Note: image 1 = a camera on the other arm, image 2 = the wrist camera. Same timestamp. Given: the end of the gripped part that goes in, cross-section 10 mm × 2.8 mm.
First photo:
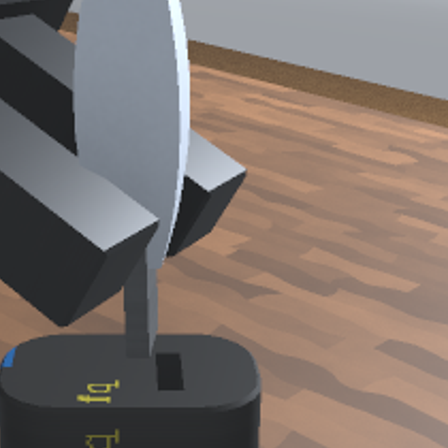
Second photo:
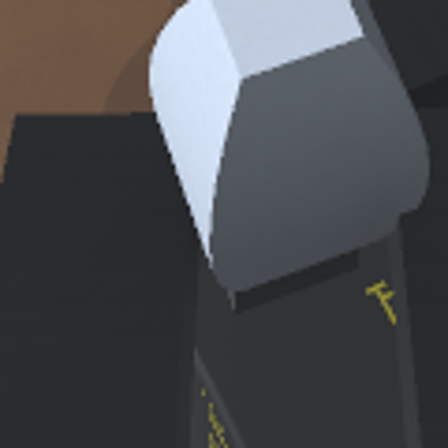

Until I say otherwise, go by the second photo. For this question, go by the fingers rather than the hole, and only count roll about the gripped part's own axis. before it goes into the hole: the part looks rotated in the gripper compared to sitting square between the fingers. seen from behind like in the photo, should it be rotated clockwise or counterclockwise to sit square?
clockwise
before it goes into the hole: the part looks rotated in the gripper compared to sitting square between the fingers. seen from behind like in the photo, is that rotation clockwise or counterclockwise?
counterclockwise
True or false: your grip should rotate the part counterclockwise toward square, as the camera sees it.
False
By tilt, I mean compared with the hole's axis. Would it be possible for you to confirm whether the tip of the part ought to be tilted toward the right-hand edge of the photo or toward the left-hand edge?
It ought to be tilted toward the left-hand edge.
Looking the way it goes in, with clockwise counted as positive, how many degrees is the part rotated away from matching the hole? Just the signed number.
+8
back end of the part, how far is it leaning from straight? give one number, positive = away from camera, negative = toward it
-3°
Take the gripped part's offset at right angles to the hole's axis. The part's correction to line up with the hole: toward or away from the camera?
Away
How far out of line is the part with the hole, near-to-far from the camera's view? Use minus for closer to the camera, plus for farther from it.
-4.0 mm
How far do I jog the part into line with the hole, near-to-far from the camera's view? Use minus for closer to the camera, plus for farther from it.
+4.0 mm
